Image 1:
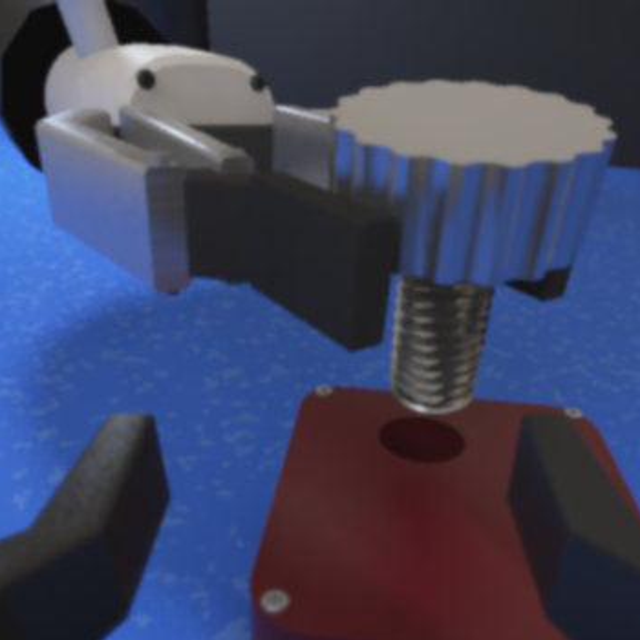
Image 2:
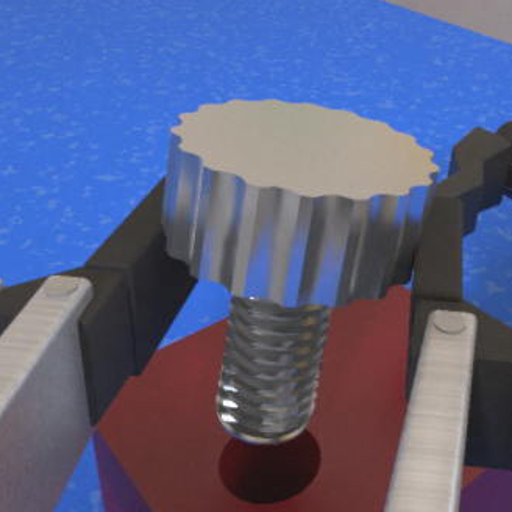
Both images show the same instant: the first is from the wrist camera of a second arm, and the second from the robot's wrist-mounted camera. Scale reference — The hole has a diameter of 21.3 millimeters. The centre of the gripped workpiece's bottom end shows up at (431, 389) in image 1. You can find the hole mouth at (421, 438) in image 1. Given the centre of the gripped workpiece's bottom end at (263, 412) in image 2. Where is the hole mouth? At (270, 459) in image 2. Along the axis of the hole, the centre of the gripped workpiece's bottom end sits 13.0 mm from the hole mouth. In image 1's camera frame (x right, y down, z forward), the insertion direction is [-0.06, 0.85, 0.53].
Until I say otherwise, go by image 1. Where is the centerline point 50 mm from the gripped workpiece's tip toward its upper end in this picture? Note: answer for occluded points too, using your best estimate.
(462, 170)
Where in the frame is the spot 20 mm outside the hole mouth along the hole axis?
(432, 363)
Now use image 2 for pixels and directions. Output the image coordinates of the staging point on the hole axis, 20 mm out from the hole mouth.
(267, 385)
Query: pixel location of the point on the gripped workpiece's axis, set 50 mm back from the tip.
(301, 187)
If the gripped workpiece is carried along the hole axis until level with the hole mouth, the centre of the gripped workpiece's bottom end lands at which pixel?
(265, 459)
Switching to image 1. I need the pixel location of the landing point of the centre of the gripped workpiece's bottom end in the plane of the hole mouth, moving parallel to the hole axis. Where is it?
(424, 437)
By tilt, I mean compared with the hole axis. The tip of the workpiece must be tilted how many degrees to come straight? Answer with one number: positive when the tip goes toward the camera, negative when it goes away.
+11°
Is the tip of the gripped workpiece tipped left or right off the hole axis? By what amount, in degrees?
0°
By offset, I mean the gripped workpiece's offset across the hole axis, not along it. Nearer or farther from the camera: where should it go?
nearer
